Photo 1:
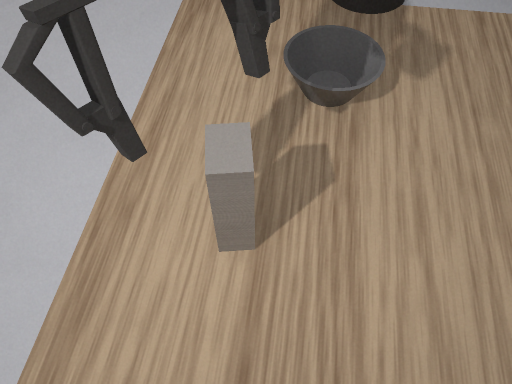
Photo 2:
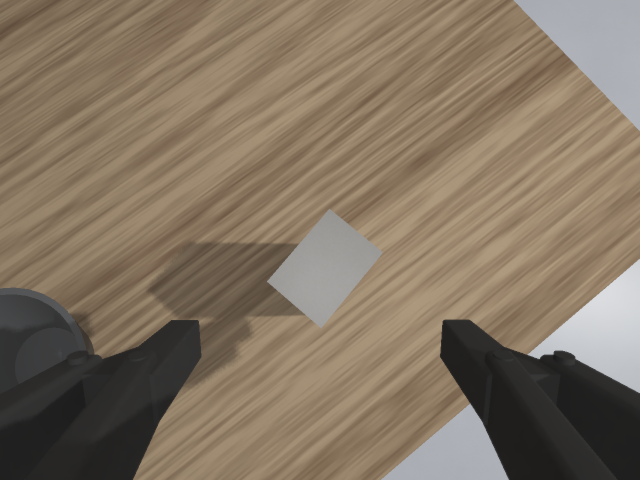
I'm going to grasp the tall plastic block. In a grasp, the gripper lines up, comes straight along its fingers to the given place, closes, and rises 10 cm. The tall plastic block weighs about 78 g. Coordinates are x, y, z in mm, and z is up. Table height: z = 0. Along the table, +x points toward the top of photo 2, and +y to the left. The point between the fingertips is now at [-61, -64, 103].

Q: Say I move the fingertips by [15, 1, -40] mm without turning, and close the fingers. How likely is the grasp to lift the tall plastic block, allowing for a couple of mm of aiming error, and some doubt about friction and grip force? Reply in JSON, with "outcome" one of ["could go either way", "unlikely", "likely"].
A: {"outcome": "could go either way"}
